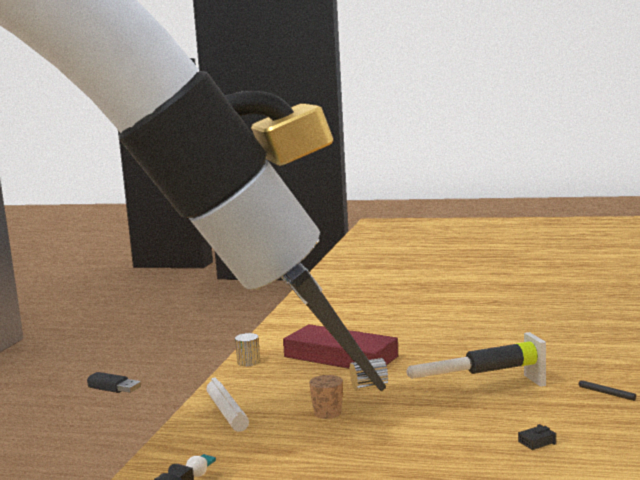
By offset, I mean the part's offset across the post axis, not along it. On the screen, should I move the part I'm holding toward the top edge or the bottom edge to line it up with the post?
bottom
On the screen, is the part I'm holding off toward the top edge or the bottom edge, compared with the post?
top
